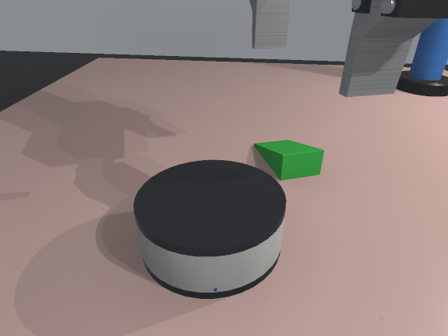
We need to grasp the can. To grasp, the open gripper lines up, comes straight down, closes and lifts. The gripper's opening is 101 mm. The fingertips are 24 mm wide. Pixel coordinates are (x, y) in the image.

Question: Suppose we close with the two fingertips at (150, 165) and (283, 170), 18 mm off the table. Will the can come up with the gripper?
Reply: No
